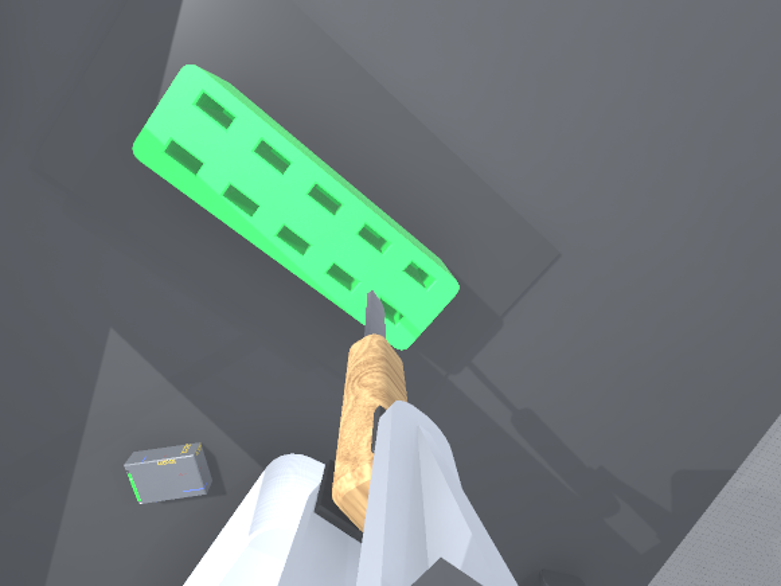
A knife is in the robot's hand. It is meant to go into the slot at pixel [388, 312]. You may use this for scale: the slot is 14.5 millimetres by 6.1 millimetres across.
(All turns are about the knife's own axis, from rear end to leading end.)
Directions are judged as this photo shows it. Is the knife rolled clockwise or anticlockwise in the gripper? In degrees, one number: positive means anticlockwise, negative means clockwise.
-16
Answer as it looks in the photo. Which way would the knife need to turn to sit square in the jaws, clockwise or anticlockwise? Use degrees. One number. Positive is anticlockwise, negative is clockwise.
+16
